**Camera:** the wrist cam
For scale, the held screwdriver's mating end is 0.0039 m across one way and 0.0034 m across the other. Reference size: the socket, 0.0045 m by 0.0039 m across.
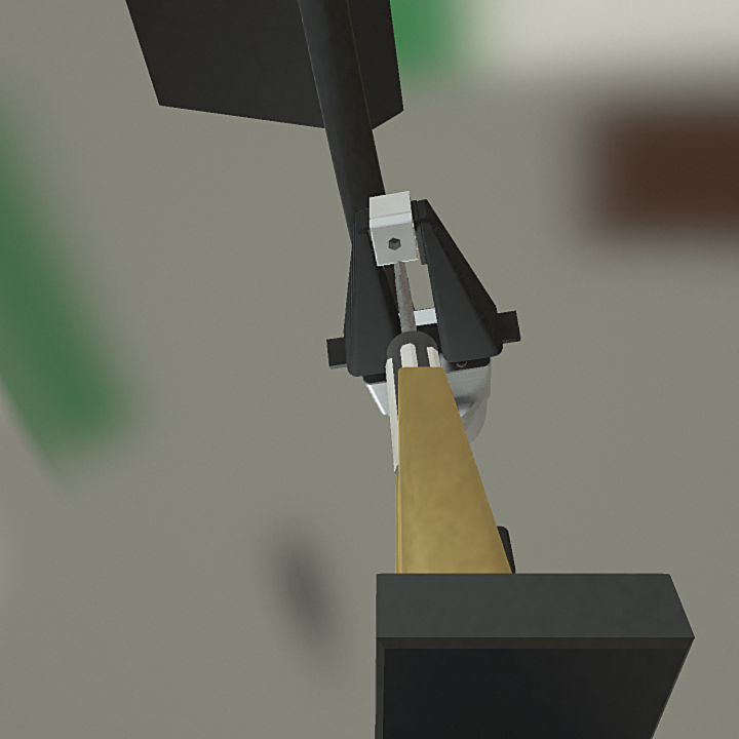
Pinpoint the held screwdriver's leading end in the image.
[399, 266]

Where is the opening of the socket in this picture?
[394, 244]

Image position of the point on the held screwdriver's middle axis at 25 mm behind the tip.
[405, 303]

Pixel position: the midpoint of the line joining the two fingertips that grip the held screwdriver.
[419, 410]

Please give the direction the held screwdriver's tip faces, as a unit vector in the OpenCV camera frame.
[-0.03, -0.53, 0.85]

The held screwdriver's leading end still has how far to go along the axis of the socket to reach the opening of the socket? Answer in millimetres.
10.0 mm

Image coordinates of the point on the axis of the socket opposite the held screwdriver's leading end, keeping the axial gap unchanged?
[395, 259]

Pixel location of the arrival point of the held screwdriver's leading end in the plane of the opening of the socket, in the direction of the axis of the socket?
[398, 250]

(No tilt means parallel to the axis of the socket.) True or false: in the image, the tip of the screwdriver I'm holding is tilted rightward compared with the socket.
False

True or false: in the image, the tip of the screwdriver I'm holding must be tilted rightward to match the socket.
True

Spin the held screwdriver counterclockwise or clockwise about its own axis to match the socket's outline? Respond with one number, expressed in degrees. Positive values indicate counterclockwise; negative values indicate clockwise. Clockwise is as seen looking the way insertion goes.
-0.2

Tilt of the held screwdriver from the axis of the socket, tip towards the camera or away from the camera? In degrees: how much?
4.2° away

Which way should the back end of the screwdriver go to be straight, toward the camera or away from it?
Away from the camera, by 4.2°.

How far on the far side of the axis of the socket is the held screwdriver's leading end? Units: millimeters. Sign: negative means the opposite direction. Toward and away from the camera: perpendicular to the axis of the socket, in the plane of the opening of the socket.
2.4

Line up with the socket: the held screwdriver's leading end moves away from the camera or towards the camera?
towards

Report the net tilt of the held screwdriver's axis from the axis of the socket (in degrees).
4.6
